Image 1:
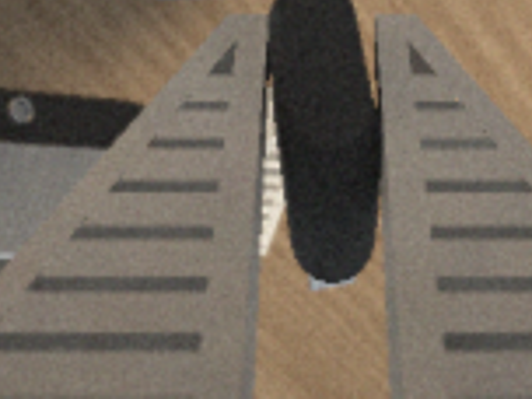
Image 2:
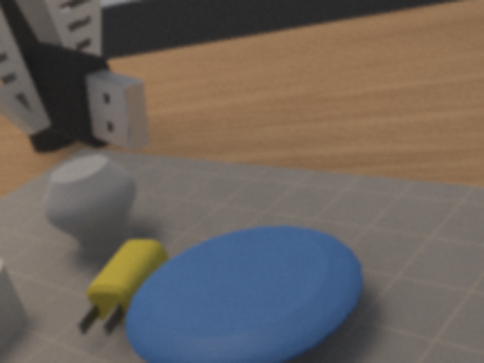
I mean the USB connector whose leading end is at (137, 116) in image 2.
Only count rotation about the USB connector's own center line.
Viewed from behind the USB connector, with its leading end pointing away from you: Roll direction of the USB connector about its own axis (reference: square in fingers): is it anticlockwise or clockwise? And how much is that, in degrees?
Anticlockwise, 10 deg
